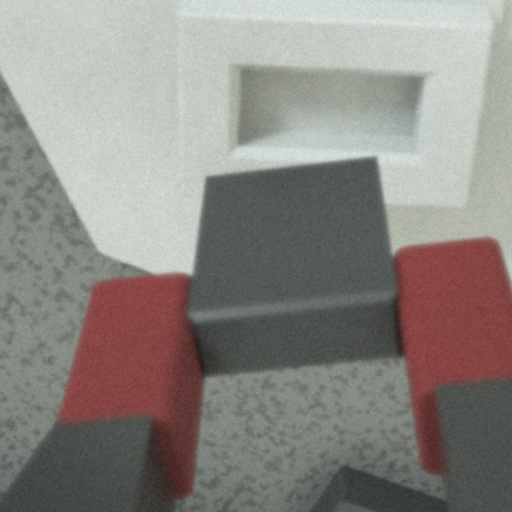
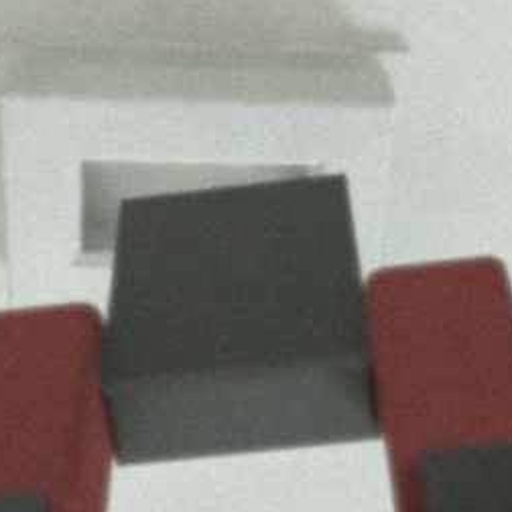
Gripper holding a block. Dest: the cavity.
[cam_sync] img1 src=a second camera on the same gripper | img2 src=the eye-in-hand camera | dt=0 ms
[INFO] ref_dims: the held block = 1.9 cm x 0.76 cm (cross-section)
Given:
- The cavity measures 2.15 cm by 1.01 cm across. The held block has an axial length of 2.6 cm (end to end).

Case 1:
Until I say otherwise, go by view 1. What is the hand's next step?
Turn the block 10° clockwise, as seen from its back end. Shift the block 3.9 mm to the right and 5.0 mm toward the viewer. Then slide it straight in.
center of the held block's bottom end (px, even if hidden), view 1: (295, 192)
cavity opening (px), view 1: (329, 116)
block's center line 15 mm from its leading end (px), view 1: (296, 268)
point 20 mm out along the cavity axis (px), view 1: (332, 204)
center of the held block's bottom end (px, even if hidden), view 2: (238, 220)
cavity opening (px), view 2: (194, 215)
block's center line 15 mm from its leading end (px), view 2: (240, 323)
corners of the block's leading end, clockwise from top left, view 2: (129, 200), (339, 175), (346, 239), (142, 263)
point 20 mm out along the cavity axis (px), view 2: (194, 345)
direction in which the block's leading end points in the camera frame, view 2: [0.01, -0.51, 0.86]
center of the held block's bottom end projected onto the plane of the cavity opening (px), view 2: (236, 167)
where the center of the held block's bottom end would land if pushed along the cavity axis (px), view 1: (296, 153)
